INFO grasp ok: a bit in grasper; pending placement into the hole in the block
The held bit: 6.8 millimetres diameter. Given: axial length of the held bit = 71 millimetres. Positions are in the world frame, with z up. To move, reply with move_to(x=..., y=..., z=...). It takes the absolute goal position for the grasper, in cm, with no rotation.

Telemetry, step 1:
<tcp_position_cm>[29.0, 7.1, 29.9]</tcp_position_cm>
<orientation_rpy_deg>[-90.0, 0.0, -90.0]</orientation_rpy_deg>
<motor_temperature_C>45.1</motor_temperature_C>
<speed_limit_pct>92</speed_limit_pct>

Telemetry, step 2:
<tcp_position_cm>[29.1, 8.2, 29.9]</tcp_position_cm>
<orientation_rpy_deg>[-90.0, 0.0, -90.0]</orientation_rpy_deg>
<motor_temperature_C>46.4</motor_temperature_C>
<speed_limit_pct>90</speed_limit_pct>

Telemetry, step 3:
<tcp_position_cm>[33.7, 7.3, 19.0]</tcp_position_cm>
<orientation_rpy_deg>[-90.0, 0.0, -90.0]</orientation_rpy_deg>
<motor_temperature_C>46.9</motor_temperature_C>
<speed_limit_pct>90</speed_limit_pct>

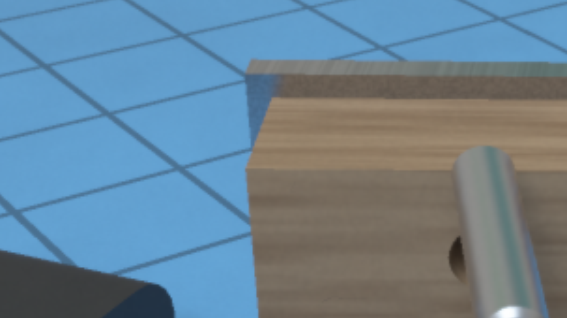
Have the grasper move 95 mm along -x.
move_to(x=24.2, y=7.3, z=19.0)
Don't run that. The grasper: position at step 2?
[29.1, 8.2, 29.9]
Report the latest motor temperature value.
46.9 C
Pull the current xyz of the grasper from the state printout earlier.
[33.7, 7.3, 19.0]
